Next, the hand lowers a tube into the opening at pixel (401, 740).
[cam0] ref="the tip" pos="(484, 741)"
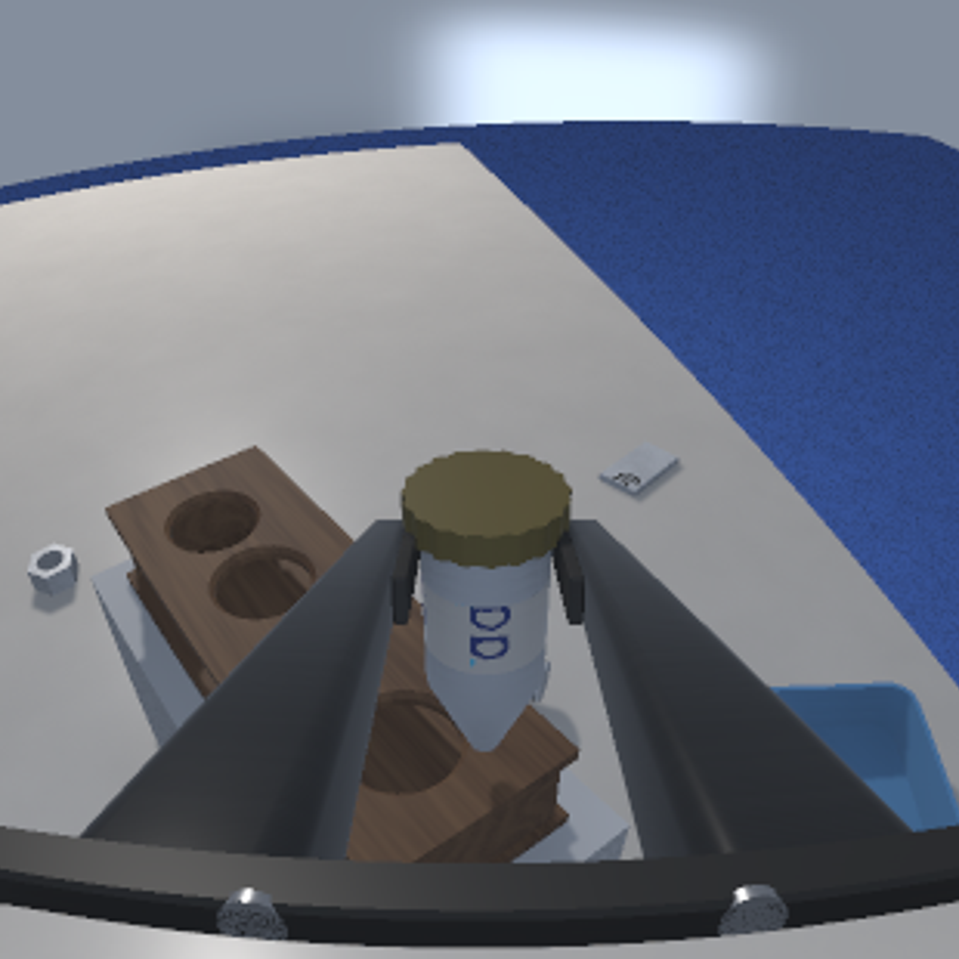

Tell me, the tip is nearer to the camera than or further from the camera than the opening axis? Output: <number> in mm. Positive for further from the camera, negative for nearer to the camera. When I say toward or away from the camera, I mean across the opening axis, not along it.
-6.5

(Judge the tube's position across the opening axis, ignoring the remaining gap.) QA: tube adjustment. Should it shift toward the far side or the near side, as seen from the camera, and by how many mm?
Far side, 6.5 mm

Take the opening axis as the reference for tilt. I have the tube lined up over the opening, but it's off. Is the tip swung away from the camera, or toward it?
Toward the camera.

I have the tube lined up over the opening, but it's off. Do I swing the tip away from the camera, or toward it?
Away from the camera.

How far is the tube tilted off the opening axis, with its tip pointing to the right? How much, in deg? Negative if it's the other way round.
0

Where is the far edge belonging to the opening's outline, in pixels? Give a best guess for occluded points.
(401, 694)

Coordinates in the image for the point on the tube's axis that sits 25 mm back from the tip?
(485, 662)

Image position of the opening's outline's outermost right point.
(462, 738)

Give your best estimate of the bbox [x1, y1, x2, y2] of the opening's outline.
[342, 694, 462, 790]

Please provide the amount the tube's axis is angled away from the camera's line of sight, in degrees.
42°

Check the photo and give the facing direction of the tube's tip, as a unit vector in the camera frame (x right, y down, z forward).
[0.00, 0.86, 0.52]

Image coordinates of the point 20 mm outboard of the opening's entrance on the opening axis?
(396, 688)

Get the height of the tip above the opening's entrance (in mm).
7.0 mm

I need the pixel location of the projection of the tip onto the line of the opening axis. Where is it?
(400, 723)

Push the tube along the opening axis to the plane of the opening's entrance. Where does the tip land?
(484, 758)

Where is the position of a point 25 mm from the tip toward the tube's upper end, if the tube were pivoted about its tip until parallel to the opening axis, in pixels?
(485, 671)
